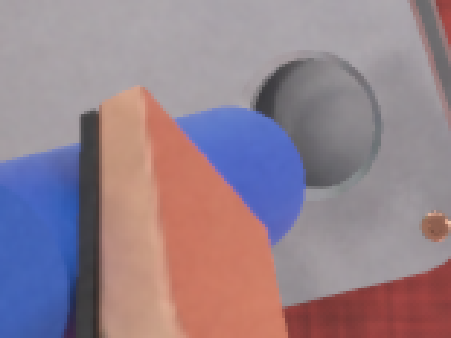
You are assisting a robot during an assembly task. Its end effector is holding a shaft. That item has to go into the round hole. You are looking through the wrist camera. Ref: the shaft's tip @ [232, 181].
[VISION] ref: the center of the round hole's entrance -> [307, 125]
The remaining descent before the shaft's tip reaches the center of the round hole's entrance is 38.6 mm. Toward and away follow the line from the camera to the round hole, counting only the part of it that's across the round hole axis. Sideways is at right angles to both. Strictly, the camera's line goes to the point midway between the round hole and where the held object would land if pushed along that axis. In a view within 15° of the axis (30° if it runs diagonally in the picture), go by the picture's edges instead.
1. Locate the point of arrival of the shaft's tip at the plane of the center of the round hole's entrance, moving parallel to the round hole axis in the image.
[321, 144]

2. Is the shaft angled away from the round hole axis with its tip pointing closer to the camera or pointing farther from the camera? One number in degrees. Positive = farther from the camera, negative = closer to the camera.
1

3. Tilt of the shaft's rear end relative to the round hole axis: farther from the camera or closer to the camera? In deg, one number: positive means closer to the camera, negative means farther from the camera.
1

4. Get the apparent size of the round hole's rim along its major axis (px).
132 px

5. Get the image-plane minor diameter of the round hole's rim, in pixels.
126 px

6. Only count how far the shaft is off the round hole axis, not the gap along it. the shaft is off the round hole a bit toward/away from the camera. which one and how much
toward, 0.8 mm

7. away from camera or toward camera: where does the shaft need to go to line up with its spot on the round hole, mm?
away from camera, 0.8 mm

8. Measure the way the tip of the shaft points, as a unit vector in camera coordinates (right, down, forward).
[0.36, -0.02, 0.93]

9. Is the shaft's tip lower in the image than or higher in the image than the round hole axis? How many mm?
lower, 3.1 mm

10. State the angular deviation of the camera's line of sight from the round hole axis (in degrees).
17 degrees
